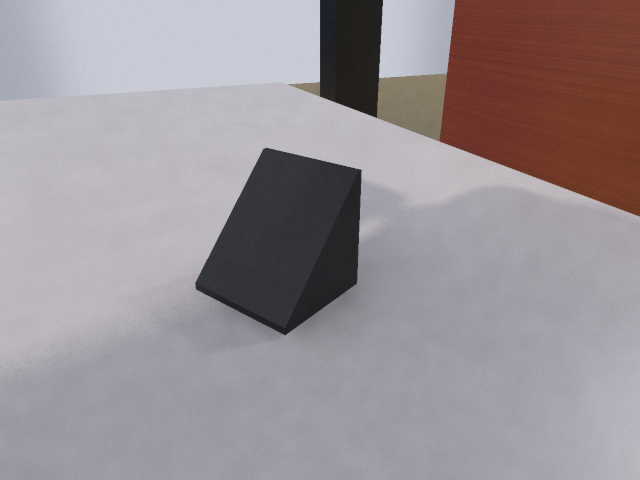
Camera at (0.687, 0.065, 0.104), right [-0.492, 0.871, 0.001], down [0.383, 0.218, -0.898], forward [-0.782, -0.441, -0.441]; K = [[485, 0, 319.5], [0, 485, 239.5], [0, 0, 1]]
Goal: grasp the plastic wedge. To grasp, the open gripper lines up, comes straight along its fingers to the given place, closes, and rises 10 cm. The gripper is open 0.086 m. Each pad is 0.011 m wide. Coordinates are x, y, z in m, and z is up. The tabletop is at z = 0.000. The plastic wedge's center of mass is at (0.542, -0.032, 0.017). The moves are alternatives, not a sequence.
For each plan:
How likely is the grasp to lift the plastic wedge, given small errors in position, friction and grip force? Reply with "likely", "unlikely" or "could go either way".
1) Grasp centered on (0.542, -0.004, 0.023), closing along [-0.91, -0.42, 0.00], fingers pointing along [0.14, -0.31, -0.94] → unlikely
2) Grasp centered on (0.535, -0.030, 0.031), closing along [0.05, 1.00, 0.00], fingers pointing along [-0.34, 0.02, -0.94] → likely
